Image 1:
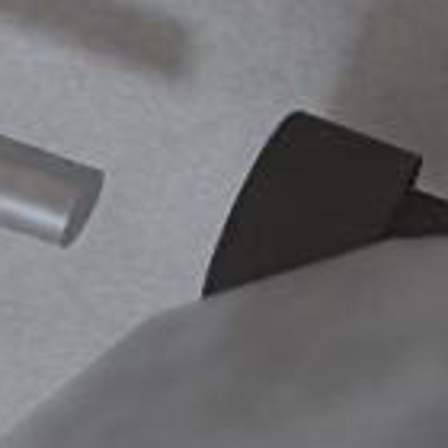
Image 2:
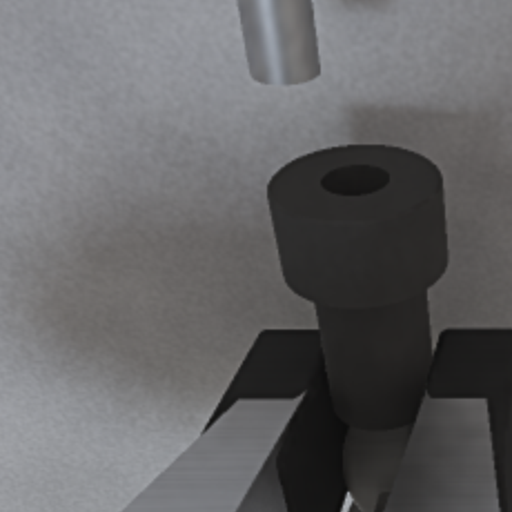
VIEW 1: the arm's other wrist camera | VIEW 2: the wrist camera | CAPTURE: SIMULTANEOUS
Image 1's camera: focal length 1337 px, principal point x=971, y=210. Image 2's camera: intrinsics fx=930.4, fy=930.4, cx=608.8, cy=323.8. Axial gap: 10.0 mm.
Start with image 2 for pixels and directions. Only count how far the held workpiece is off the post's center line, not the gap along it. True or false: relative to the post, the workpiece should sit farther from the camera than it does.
True
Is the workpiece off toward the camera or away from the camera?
toward the camera
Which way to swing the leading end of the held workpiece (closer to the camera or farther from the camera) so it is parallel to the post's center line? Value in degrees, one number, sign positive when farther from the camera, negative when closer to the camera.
-1.2
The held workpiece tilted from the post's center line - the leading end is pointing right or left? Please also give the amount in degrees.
1.2 degrees left
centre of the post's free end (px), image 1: x=83, y=209
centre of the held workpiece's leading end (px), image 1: x=250, y=211
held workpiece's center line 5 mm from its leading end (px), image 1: x=323, y=236
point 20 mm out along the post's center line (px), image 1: x=373, y=310
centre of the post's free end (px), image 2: x=285, y=72
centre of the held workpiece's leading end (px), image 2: x=355, y=179
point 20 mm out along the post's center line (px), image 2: x=314, y=266
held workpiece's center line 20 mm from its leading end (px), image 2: x=378, y=351
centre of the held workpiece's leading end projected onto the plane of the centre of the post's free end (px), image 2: x=344, y=75
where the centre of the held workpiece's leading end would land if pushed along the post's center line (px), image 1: x=97, y=155
